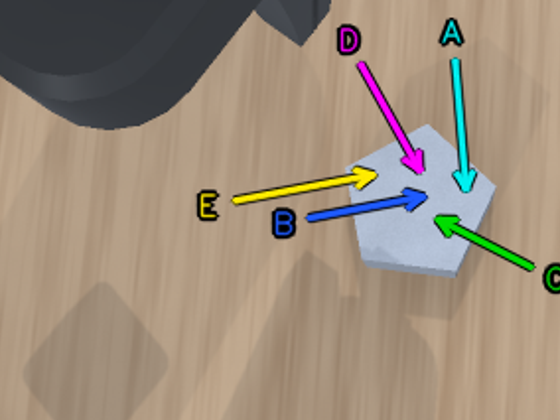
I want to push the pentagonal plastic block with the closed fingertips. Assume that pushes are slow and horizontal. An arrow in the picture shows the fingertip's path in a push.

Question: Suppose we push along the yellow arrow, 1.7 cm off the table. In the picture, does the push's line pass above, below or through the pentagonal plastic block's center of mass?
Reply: Above it

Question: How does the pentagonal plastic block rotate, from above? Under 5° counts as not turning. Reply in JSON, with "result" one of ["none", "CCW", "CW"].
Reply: {"result": "CW"}
